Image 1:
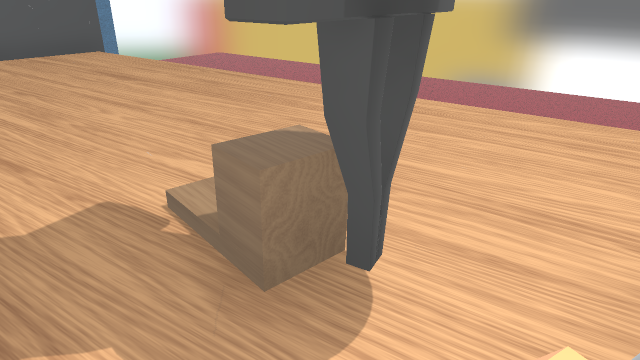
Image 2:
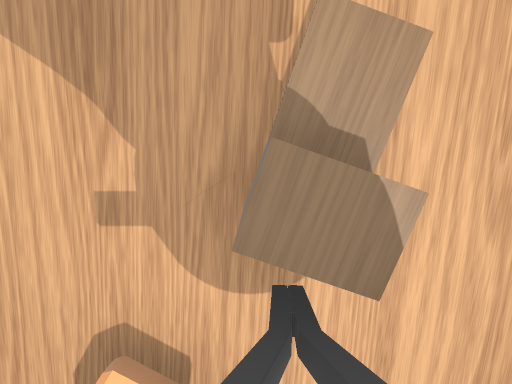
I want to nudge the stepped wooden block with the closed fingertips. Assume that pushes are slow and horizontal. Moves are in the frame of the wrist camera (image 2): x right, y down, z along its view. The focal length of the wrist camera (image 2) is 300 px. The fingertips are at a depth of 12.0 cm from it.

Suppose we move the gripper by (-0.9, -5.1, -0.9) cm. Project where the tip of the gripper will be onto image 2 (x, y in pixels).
(265, 164)

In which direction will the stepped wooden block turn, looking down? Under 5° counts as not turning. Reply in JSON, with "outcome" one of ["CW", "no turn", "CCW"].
{"outcome": "CW"}

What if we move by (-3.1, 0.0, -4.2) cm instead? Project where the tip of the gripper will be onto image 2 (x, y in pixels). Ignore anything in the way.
(186, 352)
